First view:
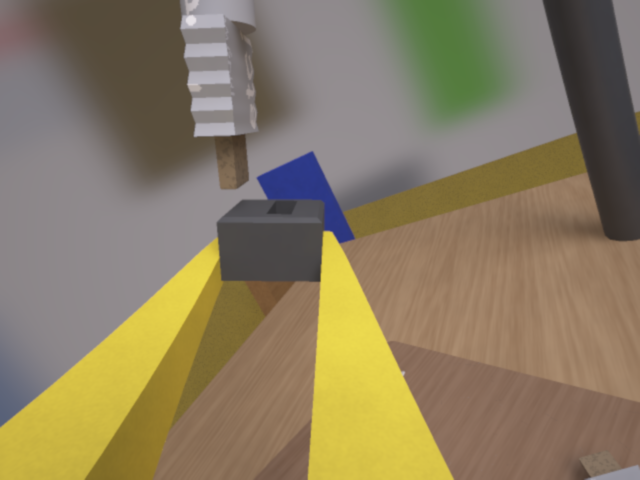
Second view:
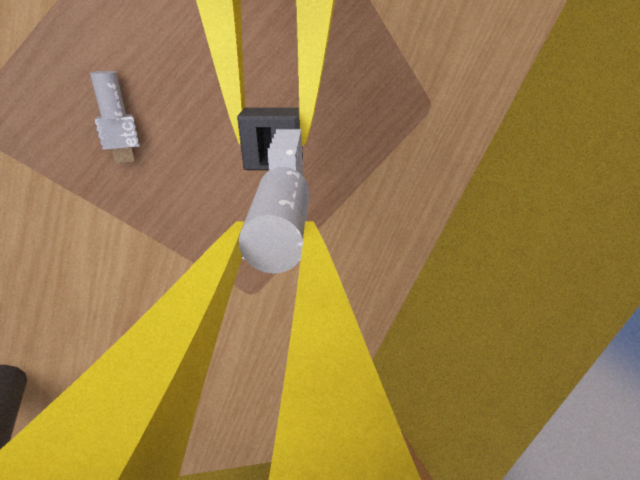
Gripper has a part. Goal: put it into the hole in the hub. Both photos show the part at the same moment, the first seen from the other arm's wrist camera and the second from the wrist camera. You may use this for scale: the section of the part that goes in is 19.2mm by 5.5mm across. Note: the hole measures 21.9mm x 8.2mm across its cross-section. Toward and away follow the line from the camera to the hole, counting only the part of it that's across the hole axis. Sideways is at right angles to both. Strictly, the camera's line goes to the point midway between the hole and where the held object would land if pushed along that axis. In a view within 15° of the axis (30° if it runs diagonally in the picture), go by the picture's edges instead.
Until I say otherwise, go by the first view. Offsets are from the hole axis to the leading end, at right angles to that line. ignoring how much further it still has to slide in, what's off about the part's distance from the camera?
it's too far
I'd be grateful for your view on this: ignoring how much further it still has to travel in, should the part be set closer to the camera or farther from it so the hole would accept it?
closer
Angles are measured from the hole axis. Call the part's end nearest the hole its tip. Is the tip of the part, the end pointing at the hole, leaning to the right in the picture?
Yes
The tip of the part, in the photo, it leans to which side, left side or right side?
right
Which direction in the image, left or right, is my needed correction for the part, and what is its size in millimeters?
Right, 15.9 mm
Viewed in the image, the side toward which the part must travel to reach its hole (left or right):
Right
